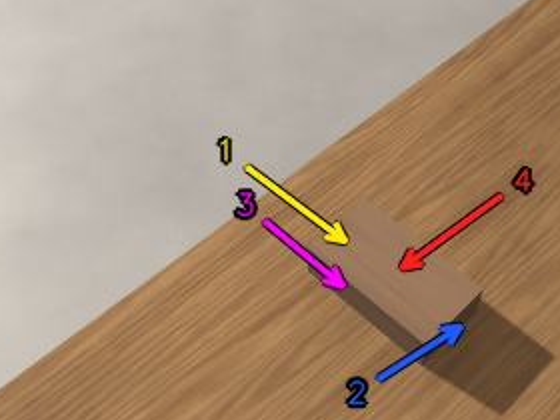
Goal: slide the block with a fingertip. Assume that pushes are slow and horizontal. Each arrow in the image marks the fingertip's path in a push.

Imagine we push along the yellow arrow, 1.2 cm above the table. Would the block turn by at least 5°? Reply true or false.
false
